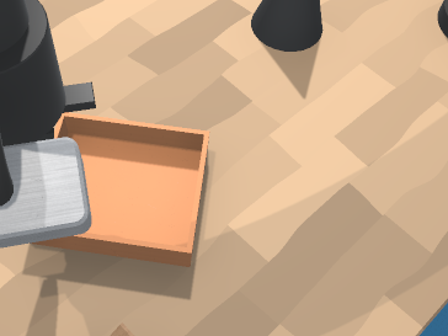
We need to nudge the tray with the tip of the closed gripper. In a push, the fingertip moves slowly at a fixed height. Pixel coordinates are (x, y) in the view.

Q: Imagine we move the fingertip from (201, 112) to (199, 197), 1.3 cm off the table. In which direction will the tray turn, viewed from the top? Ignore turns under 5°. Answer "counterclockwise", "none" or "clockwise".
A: clockwise
